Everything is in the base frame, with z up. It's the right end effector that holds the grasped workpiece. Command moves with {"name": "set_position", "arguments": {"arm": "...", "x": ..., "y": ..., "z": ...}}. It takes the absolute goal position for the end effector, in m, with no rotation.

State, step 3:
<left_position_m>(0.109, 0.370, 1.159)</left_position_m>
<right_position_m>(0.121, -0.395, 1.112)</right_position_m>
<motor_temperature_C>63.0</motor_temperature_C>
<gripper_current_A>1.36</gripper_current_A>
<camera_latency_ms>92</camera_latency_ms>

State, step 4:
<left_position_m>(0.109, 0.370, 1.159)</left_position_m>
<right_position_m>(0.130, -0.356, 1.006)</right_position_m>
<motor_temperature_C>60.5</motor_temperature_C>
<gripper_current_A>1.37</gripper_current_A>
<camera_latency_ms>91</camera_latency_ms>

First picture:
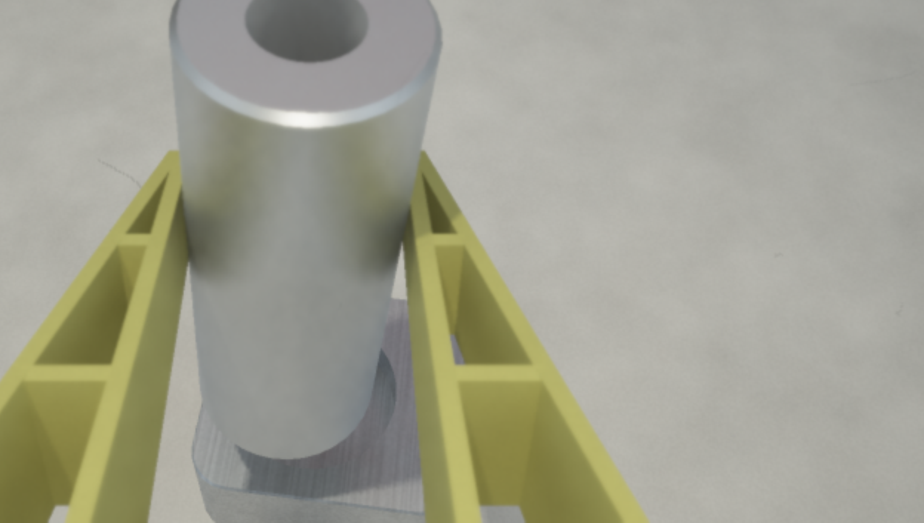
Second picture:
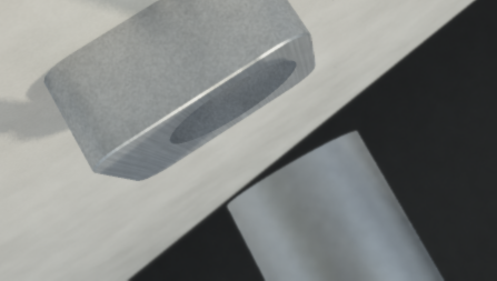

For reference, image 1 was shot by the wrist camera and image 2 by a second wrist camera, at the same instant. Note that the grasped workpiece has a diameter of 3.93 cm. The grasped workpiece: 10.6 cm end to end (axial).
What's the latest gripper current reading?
1.37 A

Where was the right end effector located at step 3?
(0.121, -0.395, 1.112)

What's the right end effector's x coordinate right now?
0.130 m
